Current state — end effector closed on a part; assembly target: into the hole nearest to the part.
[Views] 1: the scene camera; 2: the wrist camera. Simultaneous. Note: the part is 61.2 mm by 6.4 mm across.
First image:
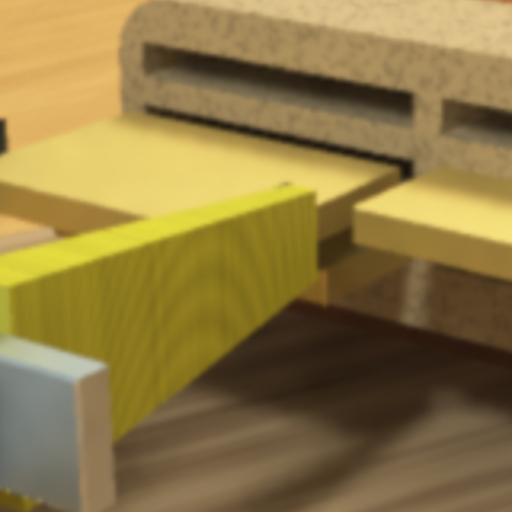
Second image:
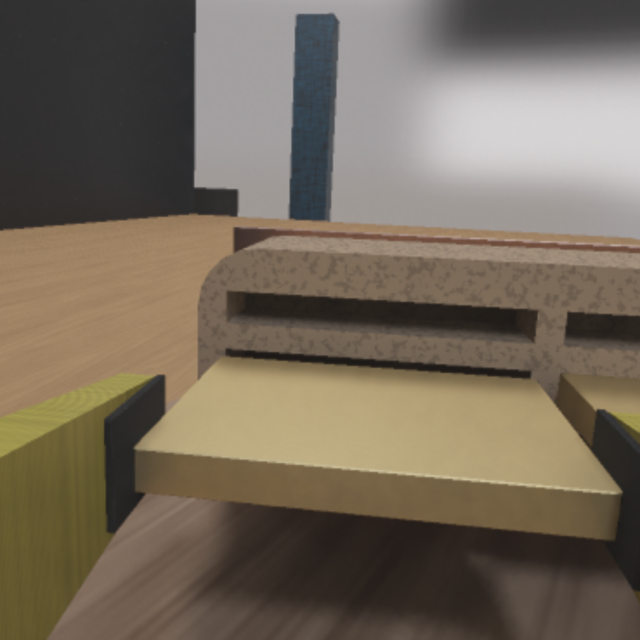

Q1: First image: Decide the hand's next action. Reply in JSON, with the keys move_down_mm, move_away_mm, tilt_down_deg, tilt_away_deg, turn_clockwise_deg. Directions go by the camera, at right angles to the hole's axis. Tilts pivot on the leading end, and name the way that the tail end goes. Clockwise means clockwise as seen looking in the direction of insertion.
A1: {"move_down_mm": -0.2, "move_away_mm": -0.1, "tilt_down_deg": 0, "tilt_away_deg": 0, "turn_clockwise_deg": 0}
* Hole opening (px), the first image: [274, 148]
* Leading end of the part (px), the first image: [260, 155]
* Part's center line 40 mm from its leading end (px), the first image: [112, 214]
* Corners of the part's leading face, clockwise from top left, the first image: [131, 111], [400, 167], [400, 202], [132, 143]
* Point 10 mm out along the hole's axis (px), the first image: [240, 161]
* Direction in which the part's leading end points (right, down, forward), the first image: [0.52, -0.30, 0.80]
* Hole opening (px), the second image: [373, 375]
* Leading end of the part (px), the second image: [372, 382]
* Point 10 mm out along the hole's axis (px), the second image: [372, 391]
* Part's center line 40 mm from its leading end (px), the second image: [366, 477]
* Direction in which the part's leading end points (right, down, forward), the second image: [0.12, -0.18, 0.98]
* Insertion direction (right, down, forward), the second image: [0.12, -0.18, 0.98]
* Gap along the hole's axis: 4 mm
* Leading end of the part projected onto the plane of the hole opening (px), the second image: [373, 376]
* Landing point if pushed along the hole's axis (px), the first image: [274, 149]
